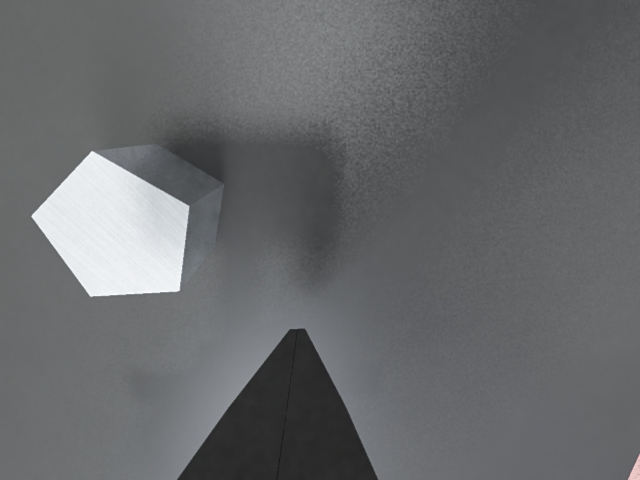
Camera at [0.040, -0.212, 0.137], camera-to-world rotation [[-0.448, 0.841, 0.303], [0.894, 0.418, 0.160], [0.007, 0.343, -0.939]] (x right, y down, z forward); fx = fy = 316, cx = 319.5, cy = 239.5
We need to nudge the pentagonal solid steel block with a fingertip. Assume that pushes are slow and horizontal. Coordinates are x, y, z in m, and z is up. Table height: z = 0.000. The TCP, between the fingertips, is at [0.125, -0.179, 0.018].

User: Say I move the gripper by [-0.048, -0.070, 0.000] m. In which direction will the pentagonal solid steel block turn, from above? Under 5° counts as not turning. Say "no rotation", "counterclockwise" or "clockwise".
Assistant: counterclockwise
